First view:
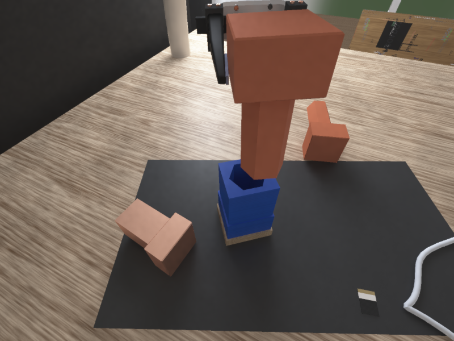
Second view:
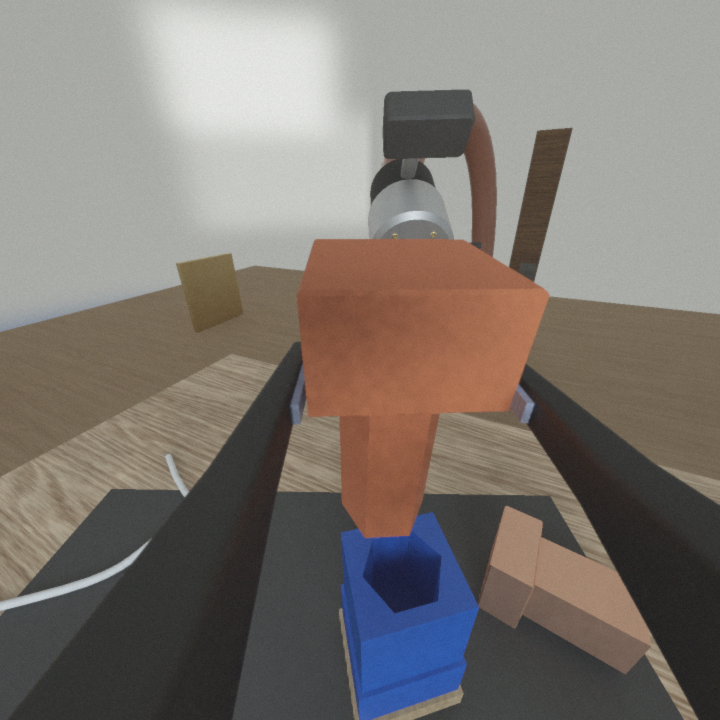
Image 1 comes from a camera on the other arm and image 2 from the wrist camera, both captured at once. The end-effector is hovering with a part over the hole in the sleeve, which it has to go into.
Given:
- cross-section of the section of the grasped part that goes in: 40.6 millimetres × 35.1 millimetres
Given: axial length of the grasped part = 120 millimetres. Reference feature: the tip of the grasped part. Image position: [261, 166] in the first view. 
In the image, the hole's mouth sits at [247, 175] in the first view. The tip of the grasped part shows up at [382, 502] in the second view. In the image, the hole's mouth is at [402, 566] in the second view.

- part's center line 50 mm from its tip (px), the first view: [266, 121]
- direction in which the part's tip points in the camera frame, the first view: [0.04, 0.72, 0.70]
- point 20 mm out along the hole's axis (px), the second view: [405, 542]
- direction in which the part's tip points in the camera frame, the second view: [-0.01, 0.85, 0.53]
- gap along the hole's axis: 30.0 mm
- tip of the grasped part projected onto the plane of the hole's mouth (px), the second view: [381, 539]
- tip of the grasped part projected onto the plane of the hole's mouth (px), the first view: [258, 185]
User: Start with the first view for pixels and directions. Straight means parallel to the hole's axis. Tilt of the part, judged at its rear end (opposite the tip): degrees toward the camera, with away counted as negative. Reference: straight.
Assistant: -4°
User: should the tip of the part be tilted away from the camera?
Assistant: yes
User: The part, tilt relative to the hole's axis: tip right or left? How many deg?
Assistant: right, 2°
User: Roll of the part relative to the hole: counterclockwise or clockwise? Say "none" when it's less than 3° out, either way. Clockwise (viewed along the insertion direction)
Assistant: clockwise
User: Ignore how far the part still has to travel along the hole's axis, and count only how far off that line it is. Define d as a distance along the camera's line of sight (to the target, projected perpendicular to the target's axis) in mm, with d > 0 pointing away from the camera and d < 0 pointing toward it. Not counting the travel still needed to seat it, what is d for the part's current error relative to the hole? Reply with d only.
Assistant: -11.7
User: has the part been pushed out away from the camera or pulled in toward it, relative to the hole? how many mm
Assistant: pulled in toward the camera, 11.7 mm
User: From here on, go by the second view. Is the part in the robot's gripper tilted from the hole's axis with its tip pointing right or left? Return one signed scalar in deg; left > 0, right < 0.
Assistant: 2
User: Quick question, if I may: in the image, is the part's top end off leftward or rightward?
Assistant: It is off 2° rightward.
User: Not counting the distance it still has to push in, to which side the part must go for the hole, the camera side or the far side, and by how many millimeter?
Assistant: To the camera side, 12.2 mm.
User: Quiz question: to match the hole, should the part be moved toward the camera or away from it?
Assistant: Toward it
